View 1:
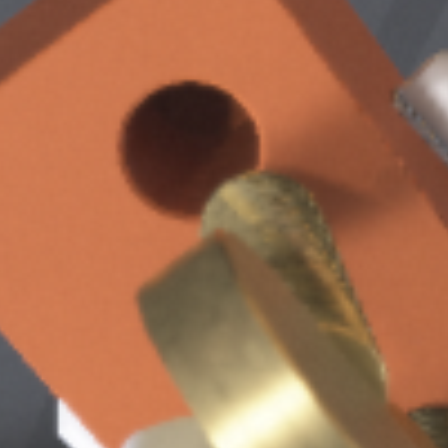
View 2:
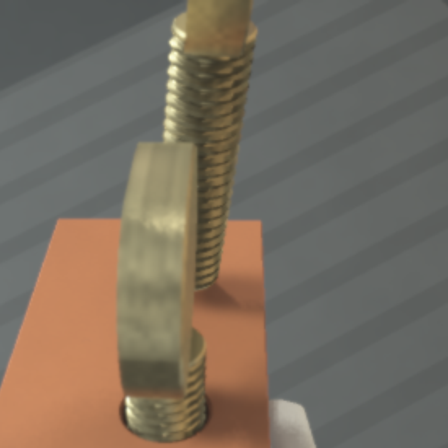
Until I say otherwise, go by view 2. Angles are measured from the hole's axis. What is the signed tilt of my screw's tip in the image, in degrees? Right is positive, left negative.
-5°
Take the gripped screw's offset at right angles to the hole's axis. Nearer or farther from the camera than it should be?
nearer
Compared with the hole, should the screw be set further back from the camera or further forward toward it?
Further back
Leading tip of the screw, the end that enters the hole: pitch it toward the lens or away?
Toward the lens
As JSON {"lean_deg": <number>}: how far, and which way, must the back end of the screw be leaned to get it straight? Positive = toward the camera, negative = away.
{"lean_deg": -4}
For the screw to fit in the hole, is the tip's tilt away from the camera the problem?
Yes
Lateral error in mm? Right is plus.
0.7 mm
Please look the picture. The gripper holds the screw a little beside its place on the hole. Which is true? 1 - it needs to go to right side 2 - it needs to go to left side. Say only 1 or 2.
2
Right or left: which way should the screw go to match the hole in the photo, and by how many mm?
Left, 0.7 mm
